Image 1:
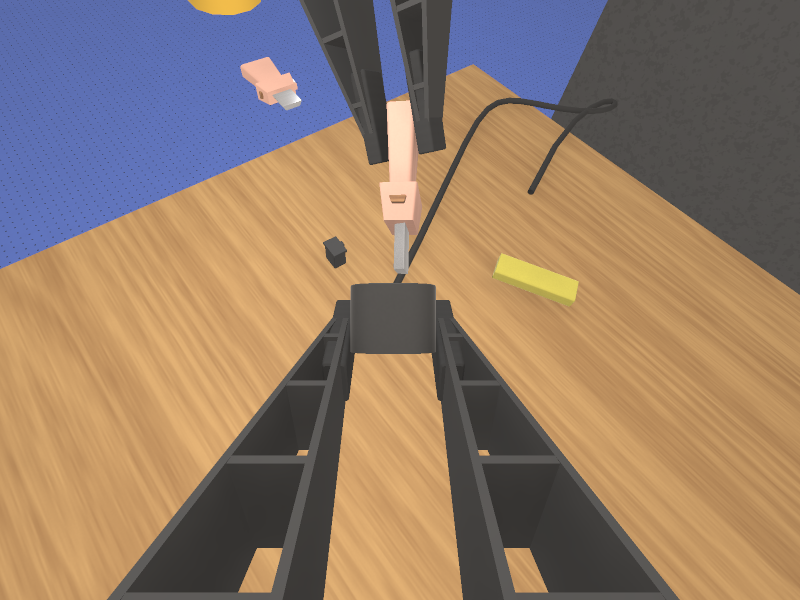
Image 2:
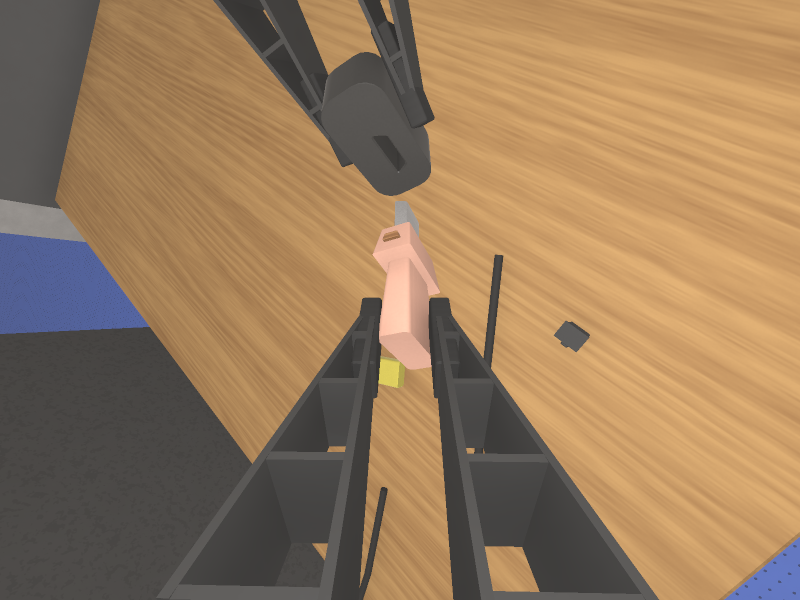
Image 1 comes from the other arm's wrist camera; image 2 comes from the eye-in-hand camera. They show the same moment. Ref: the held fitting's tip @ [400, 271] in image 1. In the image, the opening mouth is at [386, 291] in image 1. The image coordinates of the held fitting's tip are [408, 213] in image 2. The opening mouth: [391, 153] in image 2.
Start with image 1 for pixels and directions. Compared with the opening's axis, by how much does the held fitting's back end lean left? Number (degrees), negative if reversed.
-1
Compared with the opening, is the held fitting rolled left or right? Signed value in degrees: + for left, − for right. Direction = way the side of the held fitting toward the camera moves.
+8
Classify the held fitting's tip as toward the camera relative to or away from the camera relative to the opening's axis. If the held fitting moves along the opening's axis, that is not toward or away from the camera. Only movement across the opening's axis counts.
Away
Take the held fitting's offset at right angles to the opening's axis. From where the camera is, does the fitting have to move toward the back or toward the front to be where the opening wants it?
front
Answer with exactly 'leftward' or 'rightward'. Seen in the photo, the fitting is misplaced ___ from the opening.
rightward
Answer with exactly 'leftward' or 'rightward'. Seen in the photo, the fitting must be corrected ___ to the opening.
leftward
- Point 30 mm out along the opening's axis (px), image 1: [386, 201]
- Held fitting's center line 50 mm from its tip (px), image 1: [403, 143]
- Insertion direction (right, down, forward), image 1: [0.00, 1.00, -0.04]
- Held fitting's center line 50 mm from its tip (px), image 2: [408, 326]
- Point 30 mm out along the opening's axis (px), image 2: [391, 213]
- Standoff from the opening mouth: 9.2 mm
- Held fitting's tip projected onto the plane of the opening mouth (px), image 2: [407, 197]
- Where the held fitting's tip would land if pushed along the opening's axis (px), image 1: [400, 295]
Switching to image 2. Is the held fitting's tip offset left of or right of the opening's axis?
Right
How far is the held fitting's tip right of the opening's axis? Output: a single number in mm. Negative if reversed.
+5.8
